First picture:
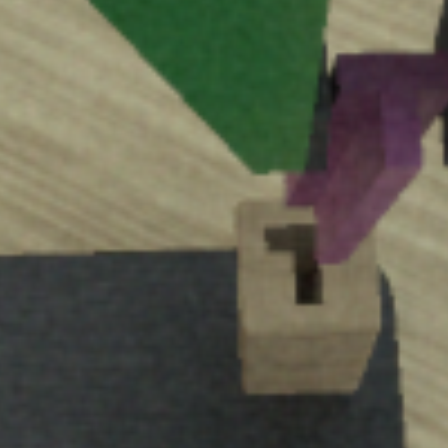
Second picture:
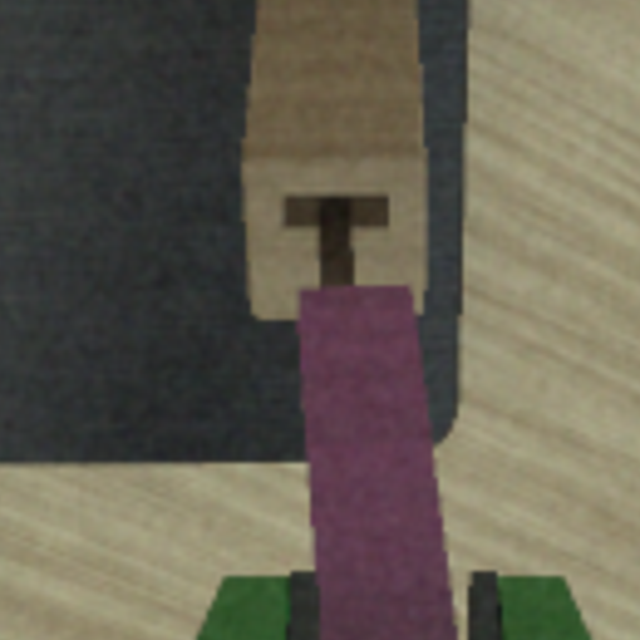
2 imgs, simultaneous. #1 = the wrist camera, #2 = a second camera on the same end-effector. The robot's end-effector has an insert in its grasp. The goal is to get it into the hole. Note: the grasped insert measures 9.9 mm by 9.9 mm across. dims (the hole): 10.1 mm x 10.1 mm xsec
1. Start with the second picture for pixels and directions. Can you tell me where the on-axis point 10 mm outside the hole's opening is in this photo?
(334, 298)
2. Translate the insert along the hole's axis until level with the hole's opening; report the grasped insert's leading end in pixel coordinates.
(355, 234)
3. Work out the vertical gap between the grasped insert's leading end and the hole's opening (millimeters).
17.2
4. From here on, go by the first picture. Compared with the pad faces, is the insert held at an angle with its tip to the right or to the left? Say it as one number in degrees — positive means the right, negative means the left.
-4
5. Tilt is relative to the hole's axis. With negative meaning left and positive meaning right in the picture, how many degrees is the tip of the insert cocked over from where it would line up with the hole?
-3°
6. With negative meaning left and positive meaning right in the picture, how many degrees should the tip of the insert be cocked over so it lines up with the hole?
3°
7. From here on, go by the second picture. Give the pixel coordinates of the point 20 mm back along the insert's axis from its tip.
(369, 485)
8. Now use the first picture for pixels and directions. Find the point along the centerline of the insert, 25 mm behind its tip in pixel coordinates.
(356, 177)
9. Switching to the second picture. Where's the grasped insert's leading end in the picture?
(354, 332)
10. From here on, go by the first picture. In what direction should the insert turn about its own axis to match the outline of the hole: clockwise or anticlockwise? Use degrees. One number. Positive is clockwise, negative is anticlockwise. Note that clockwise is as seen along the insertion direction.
0
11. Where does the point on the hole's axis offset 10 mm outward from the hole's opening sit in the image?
(310, 243)
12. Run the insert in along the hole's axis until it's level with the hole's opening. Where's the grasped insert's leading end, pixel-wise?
(322, 256)
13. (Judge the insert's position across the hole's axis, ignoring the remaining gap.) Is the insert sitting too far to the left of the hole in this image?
No
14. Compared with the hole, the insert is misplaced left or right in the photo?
Right
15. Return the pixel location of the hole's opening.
(307, 263)
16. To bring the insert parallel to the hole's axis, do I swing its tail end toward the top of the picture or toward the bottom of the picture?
up
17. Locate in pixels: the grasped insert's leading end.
(328, 220)
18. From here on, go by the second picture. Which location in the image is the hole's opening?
(335, 242)
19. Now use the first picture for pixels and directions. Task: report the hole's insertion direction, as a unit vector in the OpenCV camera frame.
[0.11, 0.36, 0.93]
